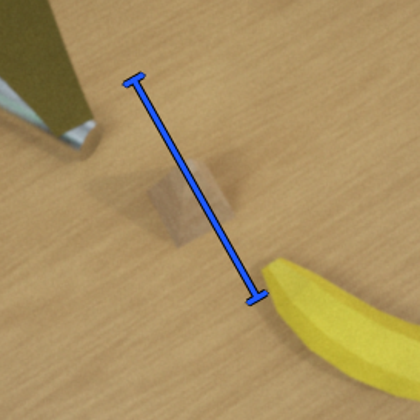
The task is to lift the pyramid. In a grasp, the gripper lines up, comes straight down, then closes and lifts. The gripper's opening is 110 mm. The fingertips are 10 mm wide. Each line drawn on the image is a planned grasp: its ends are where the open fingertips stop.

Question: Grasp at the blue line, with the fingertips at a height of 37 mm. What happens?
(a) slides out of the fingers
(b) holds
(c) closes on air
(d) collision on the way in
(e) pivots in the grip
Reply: b
